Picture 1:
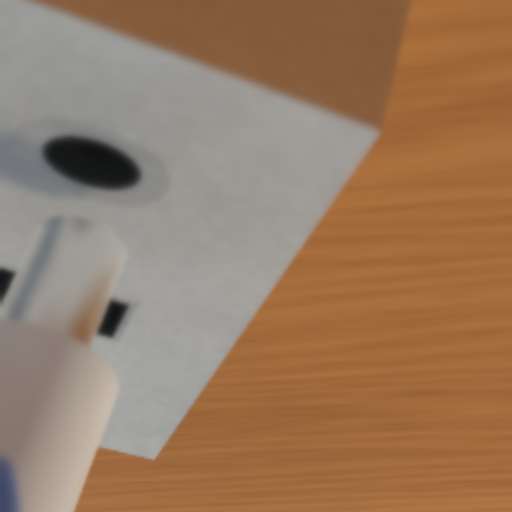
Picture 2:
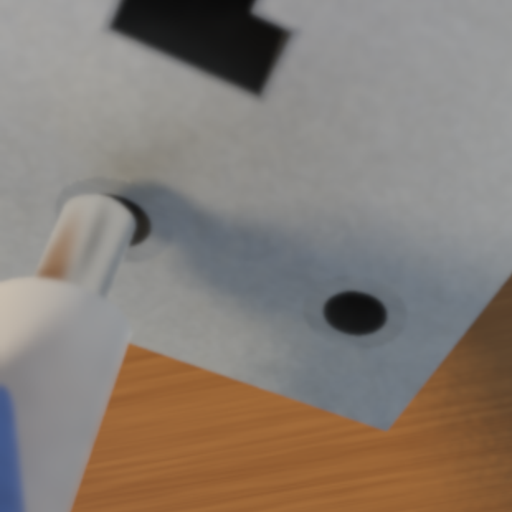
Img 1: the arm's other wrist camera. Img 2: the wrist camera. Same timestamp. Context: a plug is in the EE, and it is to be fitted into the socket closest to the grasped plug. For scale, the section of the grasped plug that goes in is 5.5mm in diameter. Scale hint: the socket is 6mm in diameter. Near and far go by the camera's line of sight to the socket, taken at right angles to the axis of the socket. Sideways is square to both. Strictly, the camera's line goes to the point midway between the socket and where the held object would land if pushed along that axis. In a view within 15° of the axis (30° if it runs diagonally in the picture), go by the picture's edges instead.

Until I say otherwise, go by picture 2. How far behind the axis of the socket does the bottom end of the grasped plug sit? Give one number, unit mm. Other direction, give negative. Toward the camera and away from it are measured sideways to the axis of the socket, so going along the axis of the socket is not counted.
-3.7
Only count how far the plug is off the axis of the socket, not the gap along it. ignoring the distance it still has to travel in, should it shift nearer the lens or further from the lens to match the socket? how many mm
further from the lens, 3.7 mm
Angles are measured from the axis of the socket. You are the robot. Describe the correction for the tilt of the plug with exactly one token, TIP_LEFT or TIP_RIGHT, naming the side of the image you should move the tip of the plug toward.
TIP_RIGHT
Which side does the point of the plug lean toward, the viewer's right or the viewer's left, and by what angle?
The viewer's left, 3°
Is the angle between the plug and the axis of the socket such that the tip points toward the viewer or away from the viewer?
toward
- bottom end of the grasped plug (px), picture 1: [86, 234]
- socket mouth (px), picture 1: [92, 163]
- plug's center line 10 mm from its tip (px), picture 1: [33, 357]
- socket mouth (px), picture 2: [115, 220]
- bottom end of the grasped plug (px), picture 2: [103, 210]
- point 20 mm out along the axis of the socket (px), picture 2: [31, 398]
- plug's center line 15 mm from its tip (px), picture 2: [41, 364]
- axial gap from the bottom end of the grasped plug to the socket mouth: 3.1 mm
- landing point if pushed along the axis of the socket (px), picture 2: [114, 186]
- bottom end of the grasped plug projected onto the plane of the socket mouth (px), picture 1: [100, 195]
